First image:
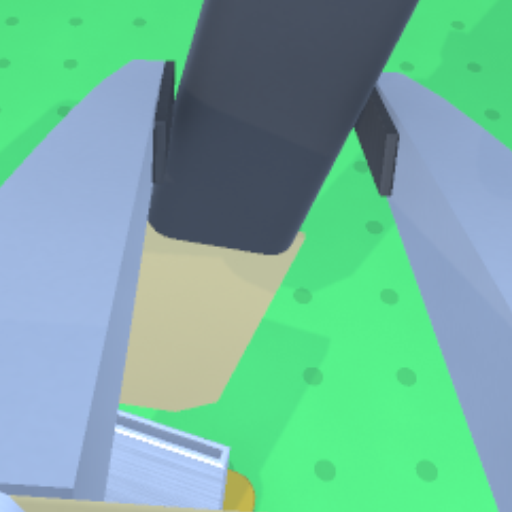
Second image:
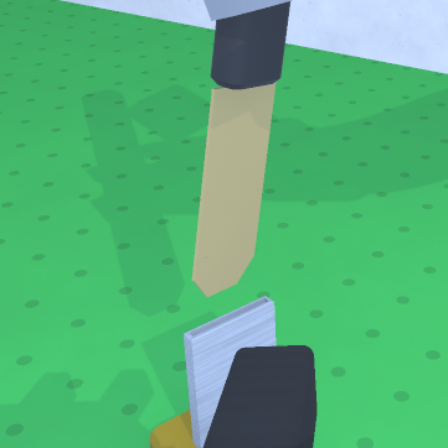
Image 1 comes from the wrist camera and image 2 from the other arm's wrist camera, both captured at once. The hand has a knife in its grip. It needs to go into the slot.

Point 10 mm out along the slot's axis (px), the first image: (157, 410)
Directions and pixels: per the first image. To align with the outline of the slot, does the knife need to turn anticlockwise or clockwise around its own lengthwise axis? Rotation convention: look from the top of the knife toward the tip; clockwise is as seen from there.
Clockwise
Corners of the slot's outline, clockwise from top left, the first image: (98, 407), (222, 450), (219, 459), (94, 416)
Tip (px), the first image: (143, 405)
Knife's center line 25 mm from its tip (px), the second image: (230, 216)
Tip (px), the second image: (221, 290)
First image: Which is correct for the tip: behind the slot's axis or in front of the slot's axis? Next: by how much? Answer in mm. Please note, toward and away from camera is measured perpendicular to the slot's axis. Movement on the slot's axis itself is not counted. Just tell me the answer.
Behind, 0.3 mm
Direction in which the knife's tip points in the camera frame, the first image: [-0.19, 0.68, 0.71]
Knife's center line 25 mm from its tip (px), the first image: (166, 349)
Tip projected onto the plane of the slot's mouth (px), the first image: (144, 432)
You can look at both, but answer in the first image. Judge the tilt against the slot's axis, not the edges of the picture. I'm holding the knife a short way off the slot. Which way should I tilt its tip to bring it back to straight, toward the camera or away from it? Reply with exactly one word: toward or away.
toward
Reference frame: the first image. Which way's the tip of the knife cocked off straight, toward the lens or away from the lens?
Away
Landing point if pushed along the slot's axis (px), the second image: (223, 321)
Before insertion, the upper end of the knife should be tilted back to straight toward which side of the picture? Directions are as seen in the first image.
Left
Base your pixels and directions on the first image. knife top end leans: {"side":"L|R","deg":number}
{"side":"R","deg":10}
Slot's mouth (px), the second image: (230, 316)
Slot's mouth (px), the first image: (157, 433)
